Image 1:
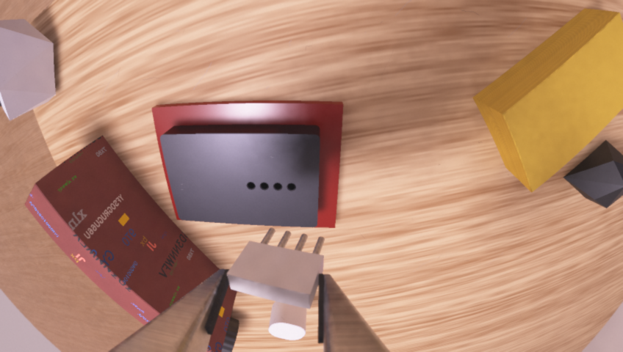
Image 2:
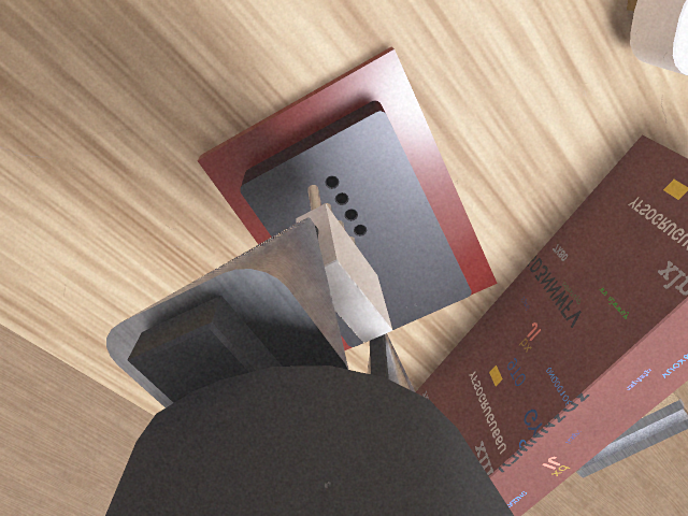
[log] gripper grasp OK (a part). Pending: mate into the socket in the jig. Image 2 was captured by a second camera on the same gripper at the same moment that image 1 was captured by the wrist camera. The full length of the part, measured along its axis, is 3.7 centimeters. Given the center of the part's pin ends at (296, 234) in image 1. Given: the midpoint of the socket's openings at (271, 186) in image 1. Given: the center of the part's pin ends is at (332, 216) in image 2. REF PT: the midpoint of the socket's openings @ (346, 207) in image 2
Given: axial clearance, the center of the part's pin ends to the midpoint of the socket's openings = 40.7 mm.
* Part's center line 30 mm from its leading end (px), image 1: (273, 280)
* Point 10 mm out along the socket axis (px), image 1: (268, 195)
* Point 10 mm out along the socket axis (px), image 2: (348, 218)
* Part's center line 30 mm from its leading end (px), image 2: (347, 287)
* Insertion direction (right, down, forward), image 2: [-0.06, -0.52, 0.85]
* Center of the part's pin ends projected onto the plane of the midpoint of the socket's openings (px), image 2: (328, 168)
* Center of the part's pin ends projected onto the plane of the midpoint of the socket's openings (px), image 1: (301, 189)

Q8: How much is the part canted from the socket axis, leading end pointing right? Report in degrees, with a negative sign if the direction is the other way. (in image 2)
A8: -4

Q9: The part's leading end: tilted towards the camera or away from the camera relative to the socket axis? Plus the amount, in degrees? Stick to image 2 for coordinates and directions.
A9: Towards, 13°

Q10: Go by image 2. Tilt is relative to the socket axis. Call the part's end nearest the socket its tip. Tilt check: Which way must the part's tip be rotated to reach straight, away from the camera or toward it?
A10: The tip must be rotated 13° away from the camera.

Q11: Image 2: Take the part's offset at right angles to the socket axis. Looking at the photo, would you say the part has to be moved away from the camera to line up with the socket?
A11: Yes

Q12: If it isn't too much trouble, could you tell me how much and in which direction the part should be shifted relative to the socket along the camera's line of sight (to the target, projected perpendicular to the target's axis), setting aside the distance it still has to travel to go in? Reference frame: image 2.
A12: 17.1 mm away from the camera

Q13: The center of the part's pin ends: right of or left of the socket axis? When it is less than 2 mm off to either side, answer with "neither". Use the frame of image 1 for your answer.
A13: Right

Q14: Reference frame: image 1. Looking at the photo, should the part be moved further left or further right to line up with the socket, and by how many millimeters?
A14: Further left, 17.7 mm
